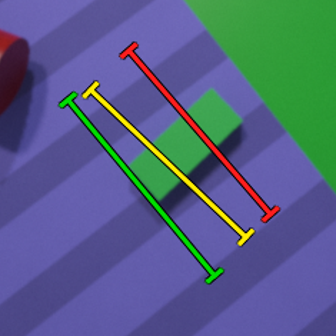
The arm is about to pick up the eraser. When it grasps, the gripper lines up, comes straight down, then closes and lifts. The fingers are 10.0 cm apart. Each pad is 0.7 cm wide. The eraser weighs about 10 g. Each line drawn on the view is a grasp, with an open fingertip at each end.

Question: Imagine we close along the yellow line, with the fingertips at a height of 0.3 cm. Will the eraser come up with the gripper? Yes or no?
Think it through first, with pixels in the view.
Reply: Open fingertips: (90, 89) and (246, 237)
Way in: clear.
The fingers overlap it by 0.9 cm from their tips.
Width at the pads: 2.0 cm
Once gripped, the pads press on it head-on.
Weight: about 10 g
Center of mass: (185, 143), 1.2 cm horizontally from the middle of where it's gripped
The pads can hold that.
Answer: Yes
